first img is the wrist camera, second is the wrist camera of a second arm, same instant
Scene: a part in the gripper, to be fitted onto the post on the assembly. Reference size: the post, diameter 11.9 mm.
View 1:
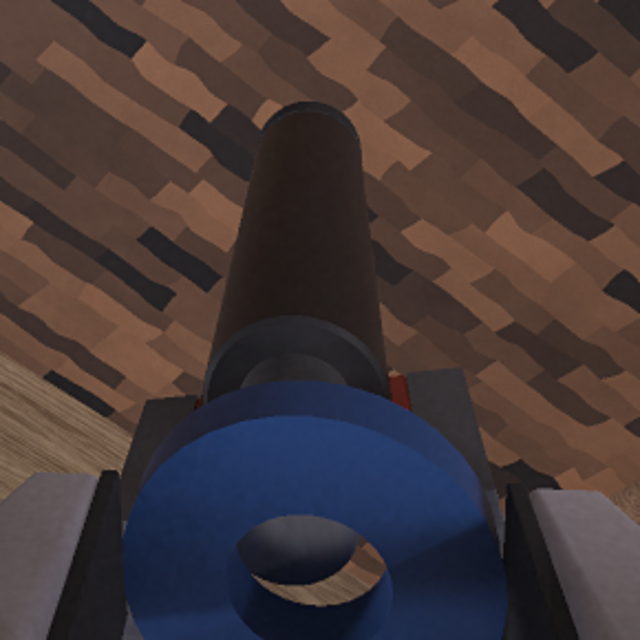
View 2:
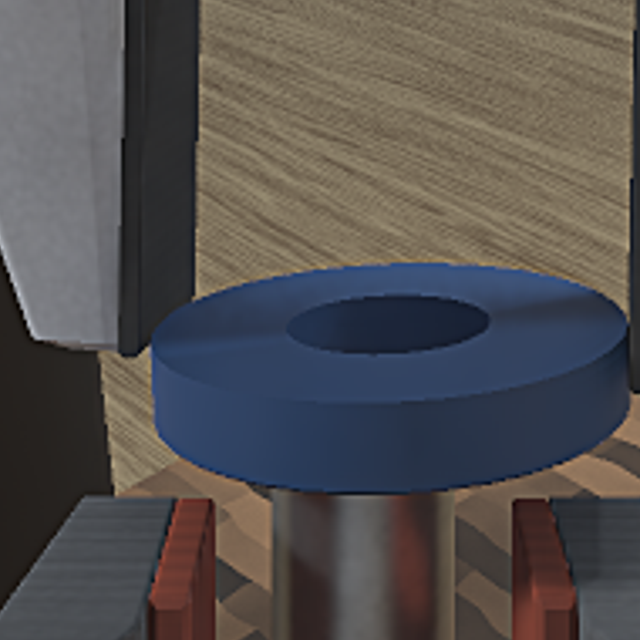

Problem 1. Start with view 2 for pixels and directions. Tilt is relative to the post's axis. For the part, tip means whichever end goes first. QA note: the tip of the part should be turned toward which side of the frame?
Left
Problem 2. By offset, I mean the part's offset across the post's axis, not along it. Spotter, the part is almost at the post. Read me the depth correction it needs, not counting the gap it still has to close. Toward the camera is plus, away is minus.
-0.8 mm
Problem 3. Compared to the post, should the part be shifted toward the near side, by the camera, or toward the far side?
Toward the far side, 0.8 mm.
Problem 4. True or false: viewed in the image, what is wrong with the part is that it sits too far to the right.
True
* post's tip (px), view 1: (288, 526)
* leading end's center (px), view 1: (311, 539)
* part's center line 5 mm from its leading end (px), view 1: (308, 584)
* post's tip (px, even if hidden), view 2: (363, 412)
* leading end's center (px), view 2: (392, 404)
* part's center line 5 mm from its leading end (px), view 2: (388, 326)
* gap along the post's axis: 0.8 mm
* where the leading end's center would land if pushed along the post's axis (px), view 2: (392, 416)
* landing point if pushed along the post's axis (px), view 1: (312, 533)
